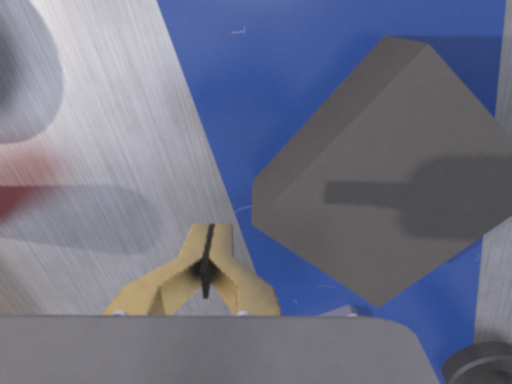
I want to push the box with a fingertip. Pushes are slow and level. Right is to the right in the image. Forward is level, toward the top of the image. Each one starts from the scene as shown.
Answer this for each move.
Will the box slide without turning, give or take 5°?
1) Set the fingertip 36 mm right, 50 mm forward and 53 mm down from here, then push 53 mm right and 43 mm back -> Yes
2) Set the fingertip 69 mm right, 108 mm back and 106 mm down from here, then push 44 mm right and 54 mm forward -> No
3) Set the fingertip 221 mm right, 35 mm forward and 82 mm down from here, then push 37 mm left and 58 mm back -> No
